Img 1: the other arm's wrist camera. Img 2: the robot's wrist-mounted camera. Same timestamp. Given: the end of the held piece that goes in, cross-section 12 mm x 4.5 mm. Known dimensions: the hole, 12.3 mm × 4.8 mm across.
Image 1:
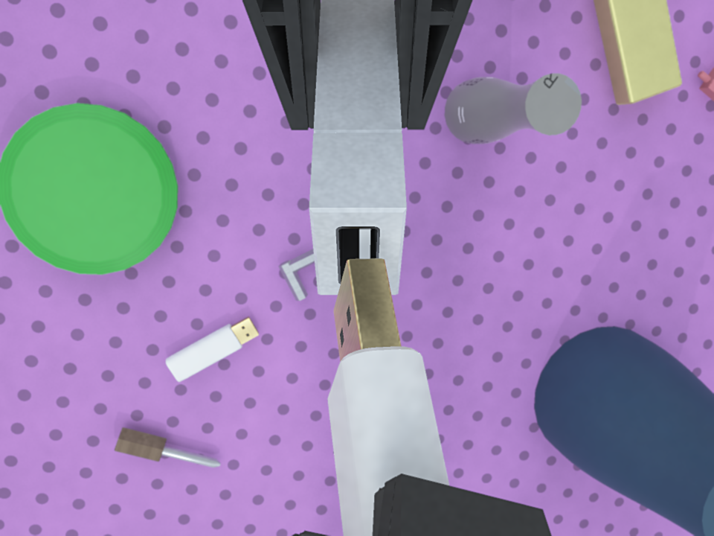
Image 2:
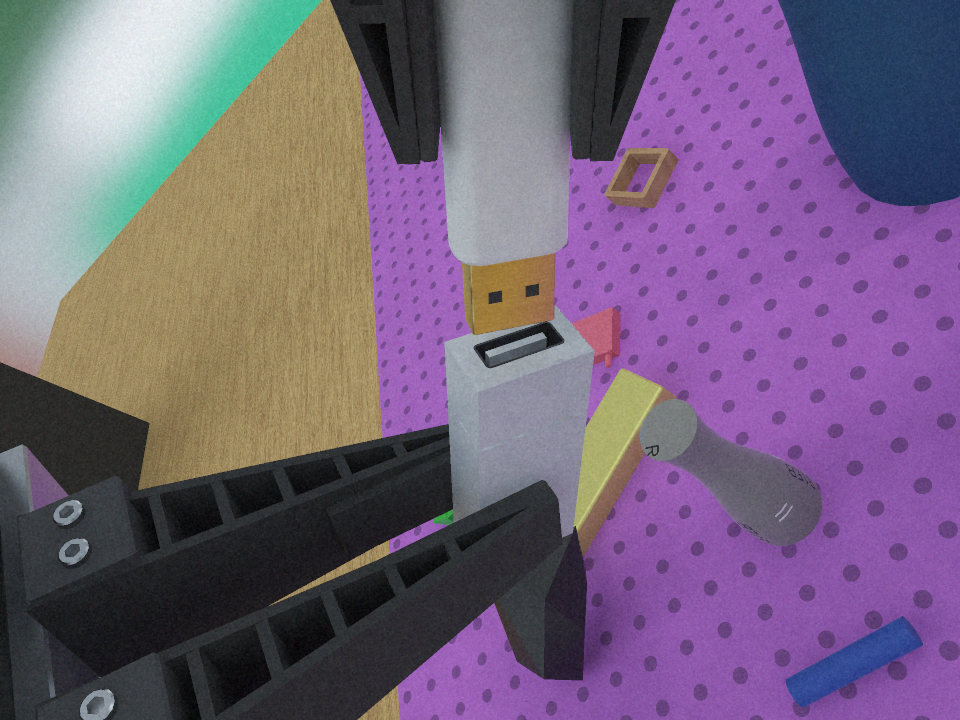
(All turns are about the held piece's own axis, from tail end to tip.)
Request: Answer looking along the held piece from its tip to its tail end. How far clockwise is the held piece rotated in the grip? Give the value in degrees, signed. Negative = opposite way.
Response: 17
